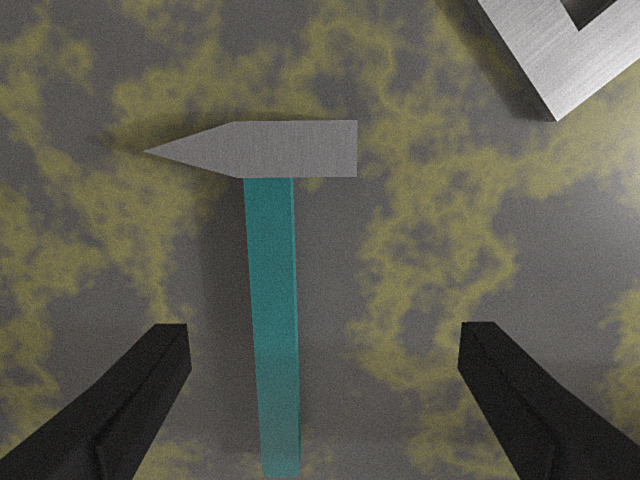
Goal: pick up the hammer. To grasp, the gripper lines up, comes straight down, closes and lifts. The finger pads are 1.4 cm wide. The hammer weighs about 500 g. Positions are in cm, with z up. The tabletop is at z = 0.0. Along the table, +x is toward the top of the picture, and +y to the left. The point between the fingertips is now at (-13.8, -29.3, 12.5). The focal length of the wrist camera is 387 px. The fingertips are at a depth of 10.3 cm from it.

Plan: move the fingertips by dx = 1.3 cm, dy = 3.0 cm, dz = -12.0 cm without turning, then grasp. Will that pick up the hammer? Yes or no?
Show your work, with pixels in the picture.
Open fingertips: (204, 209) and (333, 208)
Their height above the table: 0.5 cm
Way in: clear.
The fingers overlap it by 1.5 cm from their tips.
Width at the pads: 2.3 cm
Once gripped, the pads press on it head-on.
Weight: about 500 g
Center of mass: (274, 172), 2.2 cm horizontally from the middle of where it's gripped
The pads can hold that.
Answer: Yes

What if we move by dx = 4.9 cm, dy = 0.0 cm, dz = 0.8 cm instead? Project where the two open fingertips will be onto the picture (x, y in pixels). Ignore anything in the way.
(156, 161) and (494, 157)

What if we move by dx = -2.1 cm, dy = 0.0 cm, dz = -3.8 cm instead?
(227, 342) and (419, 340)

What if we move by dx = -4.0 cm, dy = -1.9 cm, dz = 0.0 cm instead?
(267, 466) and (511, 465)
